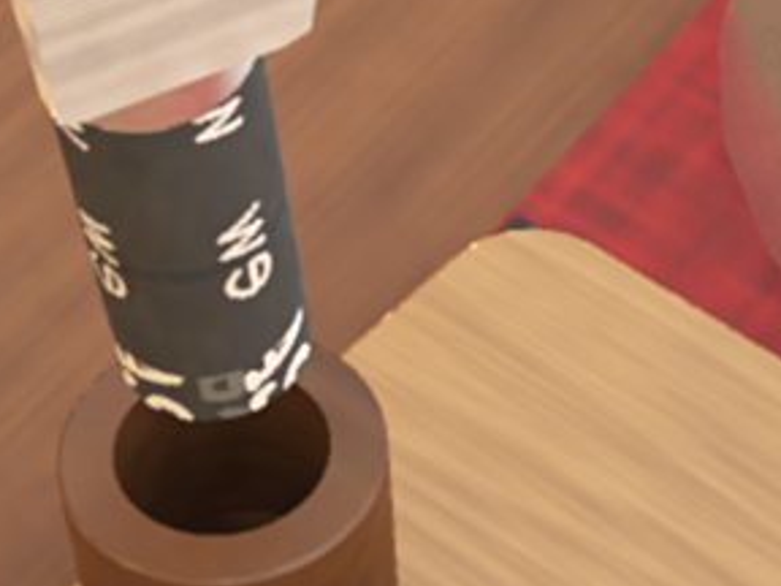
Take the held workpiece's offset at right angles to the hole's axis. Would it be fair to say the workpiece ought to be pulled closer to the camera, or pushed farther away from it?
pulled
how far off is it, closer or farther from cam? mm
farther, 4 mm
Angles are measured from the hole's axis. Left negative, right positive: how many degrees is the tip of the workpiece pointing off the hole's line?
2.7°
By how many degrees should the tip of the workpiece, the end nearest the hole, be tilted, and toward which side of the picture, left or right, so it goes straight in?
2.7° to the left
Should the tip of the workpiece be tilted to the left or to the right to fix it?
The tip should be tilted to the left.
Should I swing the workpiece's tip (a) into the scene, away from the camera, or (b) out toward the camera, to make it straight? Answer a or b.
b
